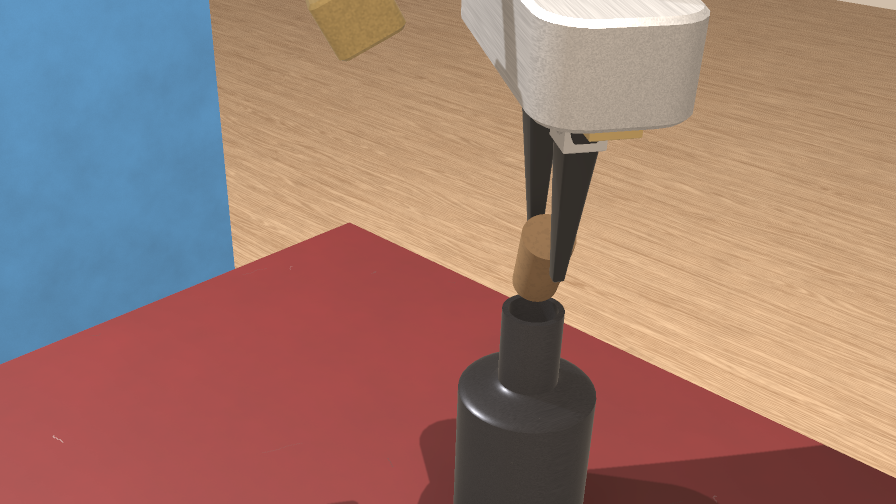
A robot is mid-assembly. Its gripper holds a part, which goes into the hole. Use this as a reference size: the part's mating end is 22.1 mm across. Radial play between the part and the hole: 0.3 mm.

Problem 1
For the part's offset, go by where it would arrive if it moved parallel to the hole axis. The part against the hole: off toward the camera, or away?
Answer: away
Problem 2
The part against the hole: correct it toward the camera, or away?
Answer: toward the camera
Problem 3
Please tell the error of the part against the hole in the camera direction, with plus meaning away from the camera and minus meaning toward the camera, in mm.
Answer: +5 mm
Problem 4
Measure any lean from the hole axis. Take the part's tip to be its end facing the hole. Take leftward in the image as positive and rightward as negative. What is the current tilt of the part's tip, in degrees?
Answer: 7°
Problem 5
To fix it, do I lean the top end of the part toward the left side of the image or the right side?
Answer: Left side
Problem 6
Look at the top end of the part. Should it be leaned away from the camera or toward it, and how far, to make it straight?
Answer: Away from the camera, 28 degrees
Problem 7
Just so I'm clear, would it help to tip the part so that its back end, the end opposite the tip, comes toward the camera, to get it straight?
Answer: No
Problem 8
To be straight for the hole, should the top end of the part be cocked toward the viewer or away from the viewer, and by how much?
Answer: Away from the viewer, 28°
